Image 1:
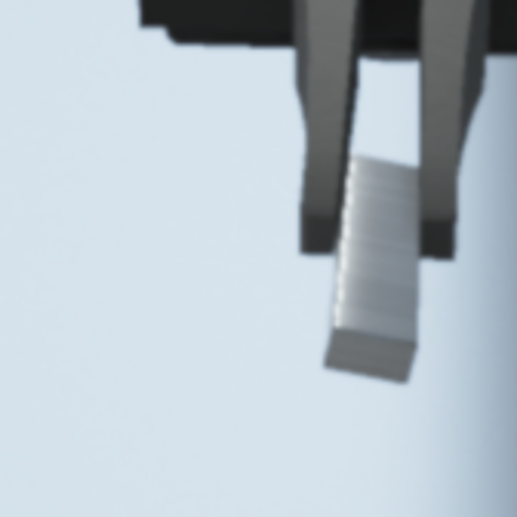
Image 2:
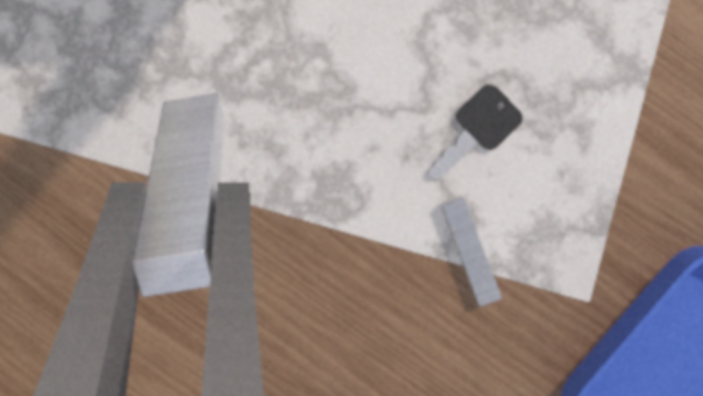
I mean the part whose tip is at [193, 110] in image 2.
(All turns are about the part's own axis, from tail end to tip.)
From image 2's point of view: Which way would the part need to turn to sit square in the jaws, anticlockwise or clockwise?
Clockwise
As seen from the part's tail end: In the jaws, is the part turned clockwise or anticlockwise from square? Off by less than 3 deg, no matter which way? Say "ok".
Anticlockwise
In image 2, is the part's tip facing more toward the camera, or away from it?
Away
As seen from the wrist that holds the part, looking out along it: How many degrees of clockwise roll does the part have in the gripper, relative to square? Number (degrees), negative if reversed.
-11
